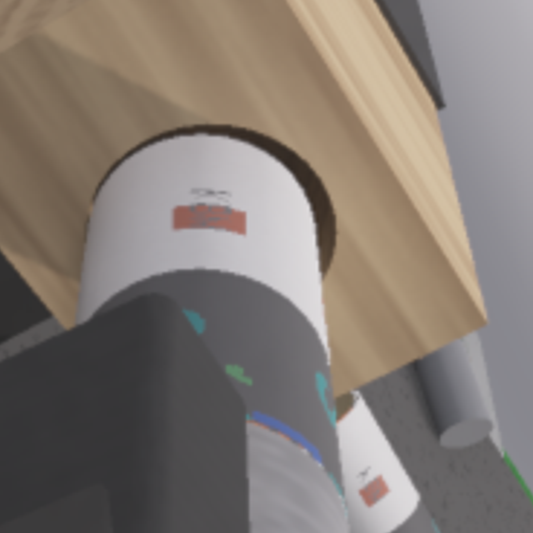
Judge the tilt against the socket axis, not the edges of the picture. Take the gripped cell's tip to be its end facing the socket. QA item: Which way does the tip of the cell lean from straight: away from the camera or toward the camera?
The tip leans 4.5° away from the camera.
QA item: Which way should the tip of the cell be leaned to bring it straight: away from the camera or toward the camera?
The tip should be leaned 4.5° toward the camera.
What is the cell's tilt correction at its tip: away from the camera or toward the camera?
The tip needs 4.5° toward the camera.
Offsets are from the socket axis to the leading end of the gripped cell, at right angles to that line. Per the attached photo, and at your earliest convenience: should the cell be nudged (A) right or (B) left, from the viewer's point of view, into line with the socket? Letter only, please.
A
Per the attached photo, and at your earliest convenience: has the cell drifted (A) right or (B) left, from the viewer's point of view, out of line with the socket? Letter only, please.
B
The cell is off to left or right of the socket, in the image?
Left
